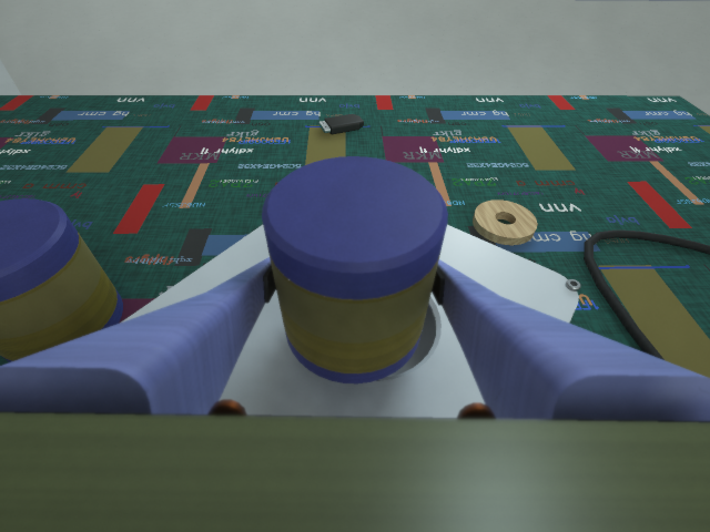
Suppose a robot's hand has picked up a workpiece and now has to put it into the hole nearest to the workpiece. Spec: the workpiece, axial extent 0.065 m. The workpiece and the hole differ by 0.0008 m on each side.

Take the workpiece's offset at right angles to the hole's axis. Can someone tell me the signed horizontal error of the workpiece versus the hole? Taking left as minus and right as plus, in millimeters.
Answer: -8.4 mm
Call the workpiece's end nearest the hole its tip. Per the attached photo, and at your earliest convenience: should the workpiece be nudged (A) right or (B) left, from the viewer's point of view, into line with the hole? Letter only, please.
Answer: A
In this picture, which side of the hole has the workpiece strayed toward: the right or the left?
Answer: It has strayed toward the left.
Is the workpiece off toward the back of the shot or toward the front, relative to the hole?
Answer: Toward the front
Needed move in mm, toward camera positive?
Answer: -9.6 mm
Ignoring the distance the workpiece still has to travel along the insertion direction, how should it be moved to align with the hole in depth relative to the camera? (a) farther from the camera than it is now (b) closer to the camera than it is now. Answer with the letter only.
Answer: a
